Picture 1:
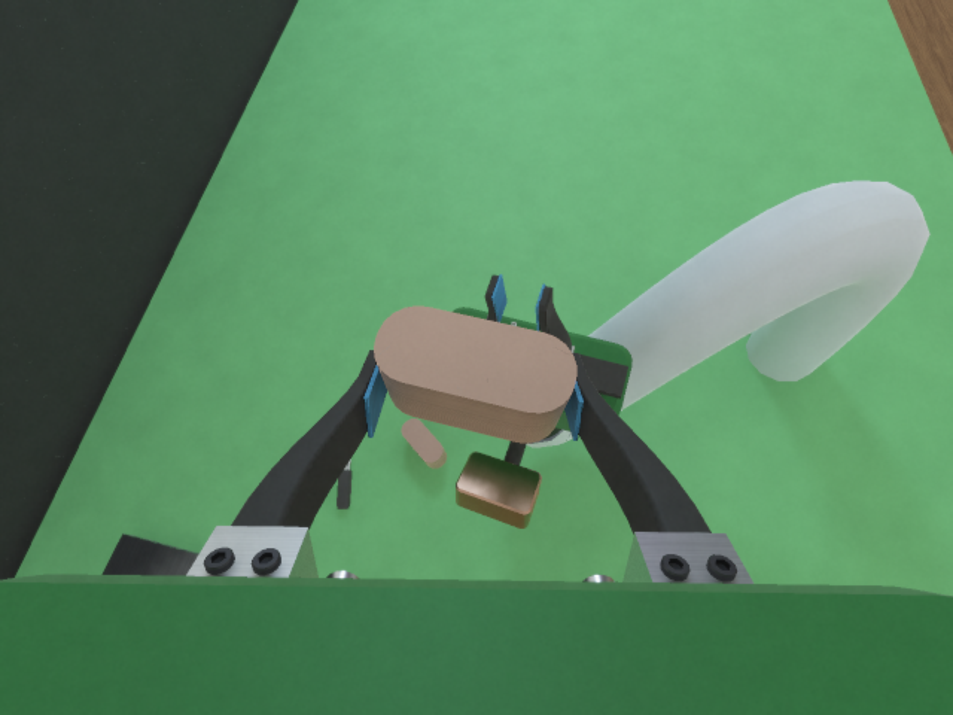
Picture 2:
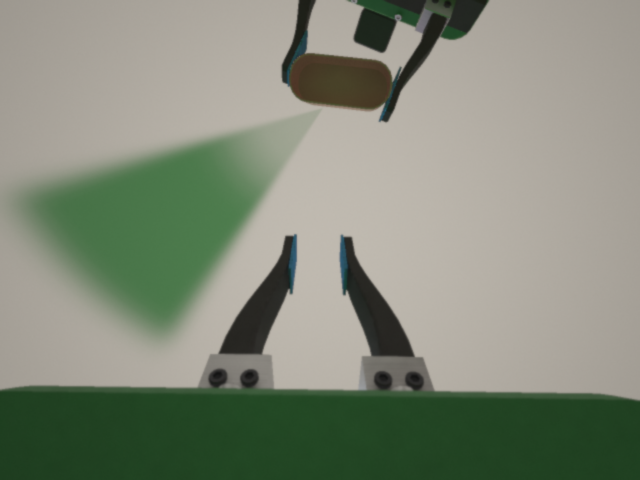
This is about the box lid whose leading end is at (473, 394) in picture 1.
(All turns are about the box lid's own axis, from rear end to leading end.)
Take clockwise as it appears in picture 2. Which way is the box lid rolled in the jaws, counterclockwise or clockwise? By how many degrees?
13 degrees counterclockwise
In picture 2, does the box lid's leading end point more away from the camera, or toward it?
Toward
